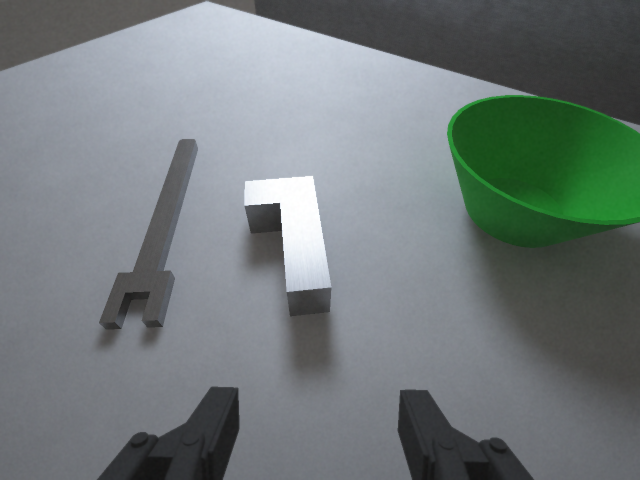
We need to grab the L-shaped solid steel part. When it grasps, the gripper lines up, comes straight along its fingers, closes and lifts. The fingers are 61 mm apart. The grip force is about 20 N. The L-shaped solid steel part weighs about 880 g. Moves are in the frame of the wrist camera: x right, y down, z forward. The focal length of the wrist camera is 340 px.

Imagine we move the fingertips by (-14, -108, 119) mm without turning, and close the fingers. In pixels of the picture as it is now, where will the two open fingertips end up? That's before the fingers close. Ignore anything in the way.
(258, 180) and (341, 181)

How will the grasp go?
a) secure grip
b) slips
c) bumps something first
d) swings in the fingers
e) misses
e
